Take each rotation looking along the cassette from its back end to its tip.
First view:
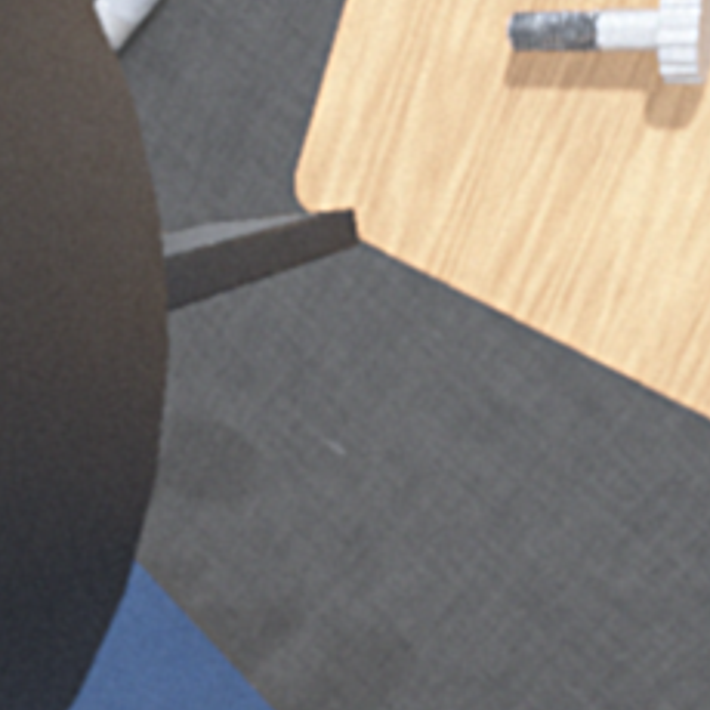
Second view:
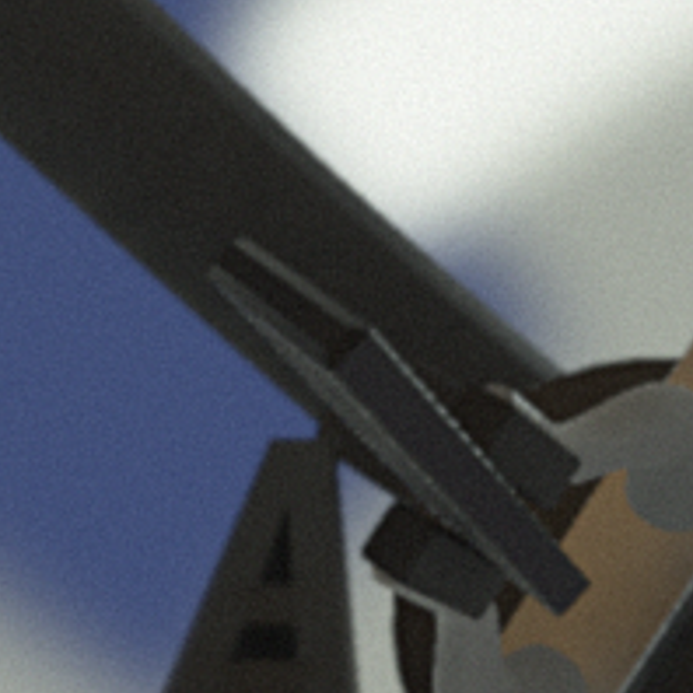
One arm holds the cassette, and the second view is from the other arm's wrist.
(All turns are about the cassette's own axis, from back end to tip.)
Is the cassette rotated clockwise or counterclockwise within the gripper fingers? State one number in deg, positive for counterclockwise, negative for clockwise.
5
